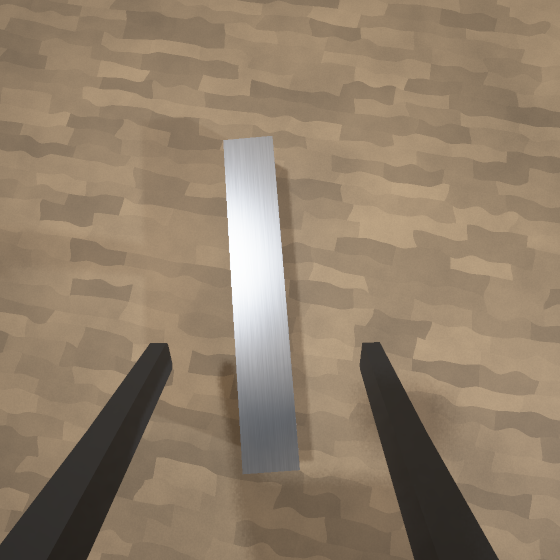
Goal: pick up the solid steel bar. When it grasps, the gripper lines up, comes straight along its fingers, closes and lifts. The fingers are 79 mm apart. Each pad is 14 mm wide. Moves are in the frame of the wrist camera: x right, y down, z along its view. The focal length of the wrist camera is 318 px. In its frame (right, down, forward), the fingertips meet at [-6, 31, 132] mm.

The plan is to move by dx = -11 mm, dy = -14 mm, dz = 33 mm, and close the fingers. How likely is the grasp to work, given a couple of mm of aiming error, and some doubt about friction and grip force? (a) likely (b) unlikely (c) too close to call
c

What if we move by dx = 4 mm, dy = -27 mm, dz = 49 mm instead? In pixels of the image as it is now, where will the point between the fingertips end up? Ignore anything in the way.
[276, 286]
